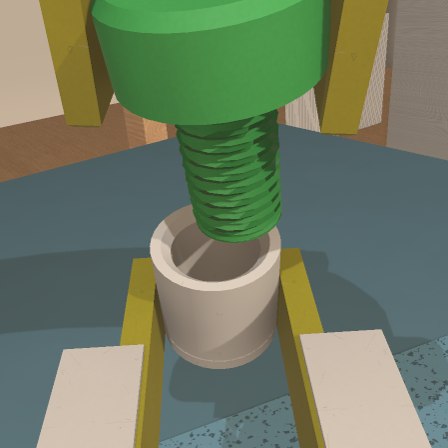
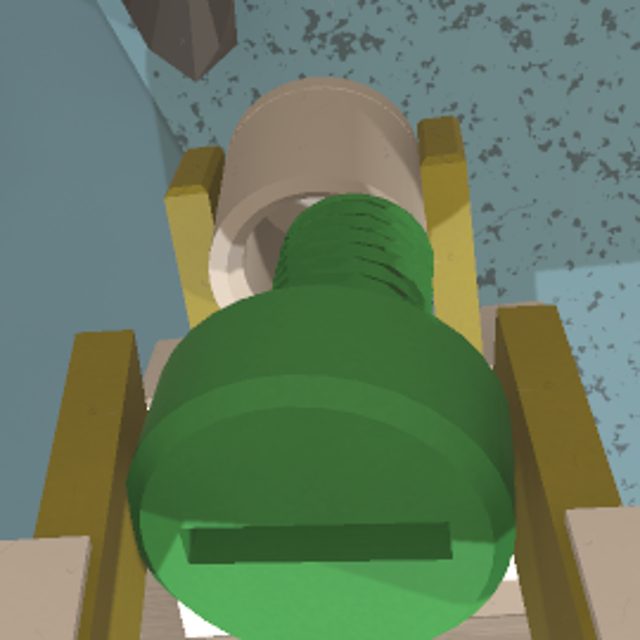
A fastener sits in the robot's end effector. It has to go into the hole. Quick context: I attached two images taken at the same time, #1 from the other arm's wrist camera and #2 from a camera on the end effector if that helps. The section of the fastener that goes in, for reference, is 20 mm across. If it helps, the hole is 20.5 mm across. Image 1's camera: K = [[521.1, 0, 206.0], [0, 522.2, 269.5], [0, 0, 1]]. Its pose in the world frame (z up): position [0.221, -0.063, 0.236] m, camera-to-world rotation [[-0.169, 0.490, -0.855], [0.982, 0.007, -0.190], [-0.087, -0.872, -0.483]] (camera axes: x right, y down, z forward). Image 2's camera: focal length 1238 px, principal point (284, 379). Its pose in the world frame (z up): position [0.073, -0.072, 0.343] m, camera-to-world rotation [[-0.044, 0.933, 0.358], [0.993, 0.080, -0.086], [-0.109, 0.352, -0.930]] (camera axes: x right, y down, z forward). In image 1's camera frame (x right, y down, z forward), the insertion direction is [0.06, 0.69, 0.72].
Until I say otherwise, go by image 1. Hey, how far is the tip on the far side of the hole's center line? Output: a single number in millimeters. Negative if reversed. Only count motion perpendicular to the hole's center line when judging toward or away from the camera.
4.4
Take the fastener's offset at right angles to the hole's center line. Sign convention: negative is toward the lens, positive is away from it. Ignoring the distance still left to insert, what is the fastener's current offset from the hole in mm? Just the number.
4.4
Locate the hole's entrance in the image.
(215, 241)
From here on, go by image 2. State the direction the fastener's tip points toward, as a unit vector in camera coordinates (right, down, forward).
[0.13, -0.62, 0.78]
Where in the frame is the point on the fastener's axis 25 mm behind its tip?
(339, 379)
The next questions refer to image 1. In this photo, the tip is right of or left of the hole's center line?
Right
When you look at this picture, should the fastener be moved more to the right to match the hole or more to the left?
left
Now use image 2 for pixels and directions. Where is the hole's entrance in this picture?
(318, 273)
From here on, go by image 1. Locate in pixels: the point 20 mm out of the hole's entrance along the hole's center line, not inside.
(210, 167)
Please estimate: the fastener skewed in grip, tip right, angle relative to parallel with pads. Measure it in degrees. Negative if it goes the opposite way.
8.1
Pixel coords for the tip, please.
(238, 214)
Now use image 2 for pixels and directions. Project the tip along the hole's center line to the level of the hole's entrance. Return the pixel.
(357, 241)
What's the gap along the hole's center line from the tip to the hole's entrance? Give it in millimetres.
3.9 mm
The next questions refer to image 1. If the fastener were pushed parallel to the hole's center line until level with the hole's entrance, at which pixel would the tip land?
(238, 227)
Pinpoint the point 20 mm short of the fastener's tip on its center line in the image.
(228, 137)
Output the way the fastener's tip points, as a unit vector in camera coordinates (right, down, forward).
[0.14, 0.68, 0.72]
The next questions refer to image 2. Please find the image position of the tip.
(357, 257)
